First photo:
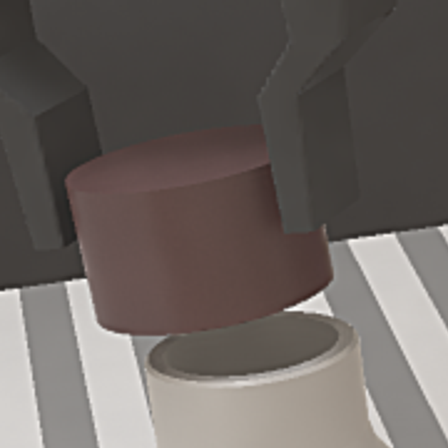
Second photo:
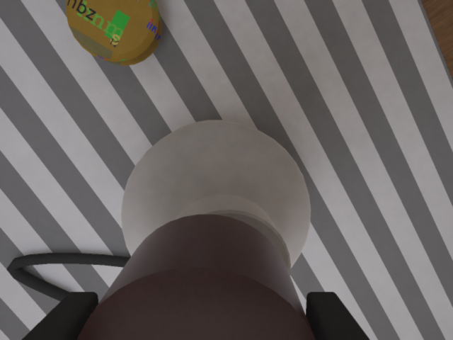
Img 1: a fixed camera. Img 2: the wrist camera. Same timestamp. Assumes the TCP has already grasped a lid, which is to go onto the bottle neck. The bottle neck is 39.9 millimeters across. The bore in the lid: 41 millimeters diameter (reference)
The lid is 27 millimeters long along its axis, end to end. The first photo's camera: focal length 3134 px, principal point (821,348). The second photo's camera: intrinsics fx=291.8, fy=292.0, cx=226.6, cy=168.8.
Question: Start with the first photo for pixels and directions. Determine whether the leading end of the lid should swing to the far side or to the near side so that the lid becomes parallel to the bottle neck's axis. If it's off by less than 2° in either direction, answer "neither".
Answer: Far side
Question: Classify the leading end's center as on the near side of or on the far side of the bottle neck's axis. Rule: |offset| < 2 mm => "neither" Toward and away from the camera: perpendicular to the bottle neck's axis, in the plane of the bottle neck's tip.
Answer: Far side
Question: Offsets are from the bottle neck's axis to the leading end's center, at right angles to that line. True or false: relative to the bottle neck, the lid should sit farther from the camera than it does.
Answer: False
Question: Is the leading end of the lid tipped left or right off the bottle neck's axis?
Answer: Right
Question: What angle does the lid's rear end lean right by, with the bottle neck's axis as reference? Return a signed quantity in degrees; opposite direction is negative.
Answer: -4
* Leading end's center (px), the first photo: (216,297)
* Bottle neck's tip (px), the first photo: (251,345)
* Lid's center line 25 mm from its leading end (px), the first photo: (188,168)
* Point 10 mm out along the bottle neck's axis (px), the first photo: (244,295)
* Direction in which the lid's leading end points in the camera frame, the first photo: [0.14, 0.94, 0.30]
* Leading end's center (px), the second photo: (207,293)
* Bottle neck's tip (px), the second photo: (226,273)
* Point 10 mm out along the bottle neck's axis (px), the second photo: (229,294)
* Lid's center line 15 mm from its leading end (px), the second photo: (202,334)
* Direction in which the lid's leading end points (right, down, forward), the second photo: [0.00, -0.17, 0.98]
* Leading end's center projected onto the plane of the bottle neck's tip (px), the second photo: (206,274)
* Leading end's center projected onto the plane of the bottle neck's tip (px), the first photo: (222,344)
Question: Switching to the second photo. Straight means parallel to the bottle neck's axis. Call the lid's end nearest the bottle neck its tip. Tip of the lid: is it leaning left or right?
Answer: Right.
